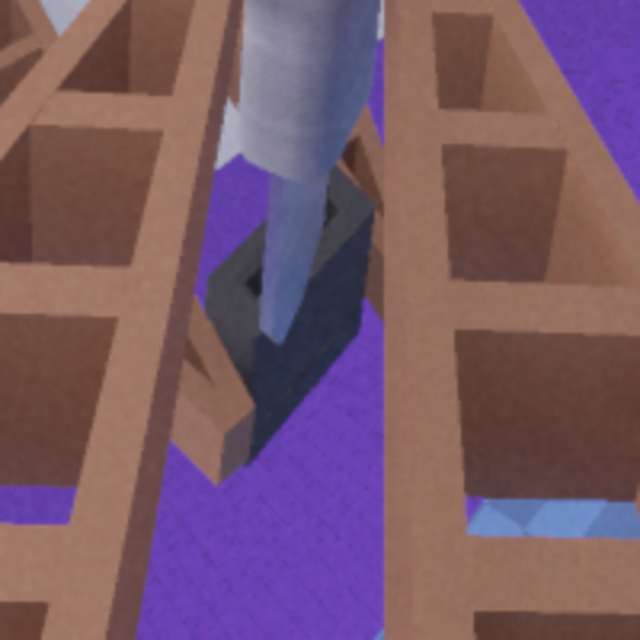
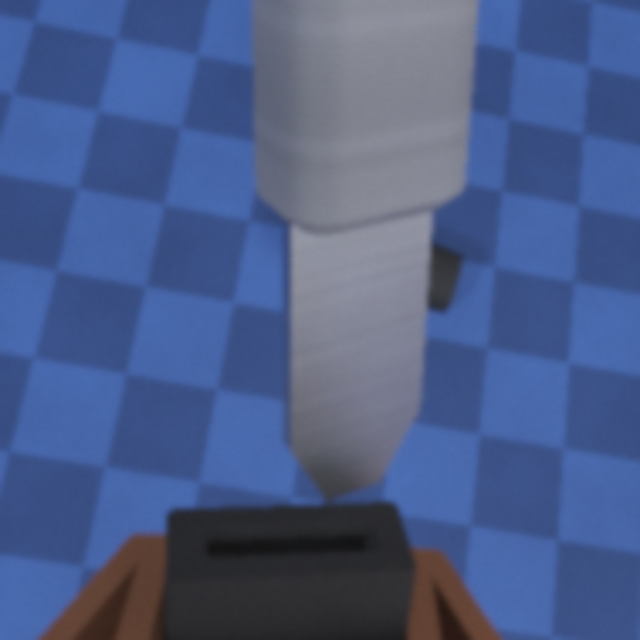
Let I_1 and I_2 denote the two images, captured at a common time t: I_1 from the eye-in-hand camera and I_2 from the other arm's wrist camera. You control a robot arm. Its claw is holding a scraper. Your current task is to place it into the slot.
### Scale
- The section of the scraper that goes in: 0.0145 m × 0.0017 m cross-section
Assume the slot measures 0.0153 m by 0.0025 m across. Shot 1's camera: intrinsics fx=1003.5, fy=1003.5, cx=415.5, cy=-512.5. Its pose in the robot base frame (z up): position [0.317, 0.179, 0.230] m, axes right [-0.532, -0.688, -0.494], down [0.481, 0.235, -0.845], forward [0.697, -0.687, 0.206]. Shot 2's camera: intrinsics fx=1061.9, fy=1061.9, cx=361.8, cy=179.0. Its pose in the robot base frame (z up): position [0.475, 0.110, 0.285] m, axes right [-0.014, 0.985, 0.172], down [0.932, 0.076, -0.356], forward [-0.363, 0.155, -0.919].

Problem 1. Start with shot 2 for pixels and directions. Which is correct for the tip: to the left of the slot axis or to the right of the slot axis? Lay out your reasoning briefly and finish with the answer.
Tip at [351, 489], slot at [289, 538]
Gap along the axis ≈ 0.4 mm
Pushed straight in, it lands at [351, 493]
Its miss has a component of 57.4 px to the right
Scale that way ≈ 10.22 px/mm
Offset = 57.4 / 10.22 = 5.6 mm
Answer: Right

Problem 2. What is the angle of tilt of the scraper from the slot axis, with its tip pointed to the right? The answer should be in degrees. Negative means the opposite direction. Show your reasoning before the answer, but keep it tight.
Tip at [351, 489]
30 mm back along its center line: [359, 224]
If it were straight, that would be at [379, 215]
The difference has a component of 19.7 px to the left
At about 11.04 px/mm, that's 19.7 / 11.04 = 1.8 mm
Its tail end leans asin(1.8 / 30) = 3° that way, so its tip points to the right
Answer: 3

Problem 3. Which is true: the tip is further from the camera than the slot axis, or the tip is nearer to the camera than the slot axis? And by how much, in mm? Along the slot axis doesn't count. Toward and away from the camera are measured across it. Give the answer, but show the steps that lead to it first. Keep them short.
Shot 2: tip at [351, 489], slot at [289, 538]
Shot 1: tip at [289, 319], slot at [294, 241]
Let g be the gap along the axis, d the offset away from shot 2's camera, and s the offset to the right in shot 2
s ≈ 5.6 mm
In shot 2 it looks 5.1 mm out along the axis: 0.78 g + 0.63 d - 0.02 s = 5.1
In shot 1 it looks -7.9 mm out along the axis: 0.52 g - 0.68 d - 0.51 s = -7.9
Solving: g = 0.4 mm, d = 7.7 mm
Answer: Further, 7.7 mm

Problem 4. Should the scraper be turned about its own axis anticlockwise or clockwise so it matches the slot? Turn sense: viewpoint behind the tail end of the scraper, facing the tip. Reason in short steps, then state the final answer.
Across its tip, its midline runs from [324, 499] to [377, 479]
Matched to the slot, that would run from [321, 492] to [381, 486]
So it's rolled about 20° anticlockwise
Answer: Clockwise

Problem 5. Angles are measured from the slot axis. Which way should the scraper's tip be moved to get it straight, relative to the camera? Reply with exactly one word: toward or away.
toward

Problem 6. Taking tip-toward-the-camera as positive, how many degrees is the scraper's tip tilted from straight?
-4 degrees

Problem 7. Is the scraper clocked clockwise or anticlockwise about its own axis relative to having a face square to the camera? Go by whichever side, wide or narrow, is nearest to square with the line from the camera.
Anticlockwise
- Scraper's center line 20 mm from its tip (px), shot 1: [299, 198]
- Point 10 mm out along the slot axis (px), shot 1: [298, 191]
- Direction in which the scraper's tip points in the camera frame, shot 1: [-0.10, 0.96, 0.27]
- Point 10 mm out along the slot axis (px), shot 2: [296, 448]
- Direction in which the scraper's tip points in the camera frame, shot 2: [-0.03, 0.91, 0.41]
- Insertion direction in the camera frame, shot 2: [-0.09, 0.94, 0.34]
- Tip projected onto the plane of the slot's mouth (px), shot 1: [288, 321]

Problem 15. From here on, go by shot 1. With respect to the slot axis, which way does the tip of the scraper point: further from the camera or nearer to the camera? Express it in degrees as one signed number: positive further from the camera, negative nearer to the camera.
-6

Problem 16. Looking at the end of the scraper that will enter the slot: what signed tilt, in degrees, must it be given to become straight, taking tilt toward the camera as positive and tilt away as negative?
-6°
